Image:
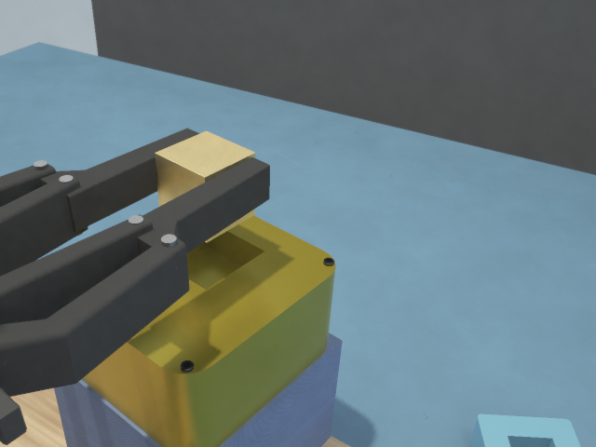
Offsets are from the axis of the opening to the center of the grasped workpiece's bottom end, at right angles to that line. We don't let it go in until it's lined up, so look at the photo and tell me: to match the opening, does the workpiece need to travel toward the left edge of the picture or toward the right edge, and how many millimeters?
Toward the left edge, 0.8 mm
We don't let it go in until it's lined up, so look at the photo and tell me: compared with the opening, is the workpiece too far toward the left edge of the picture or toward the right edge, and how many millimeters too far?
Toward the right edge, 0.8 mm
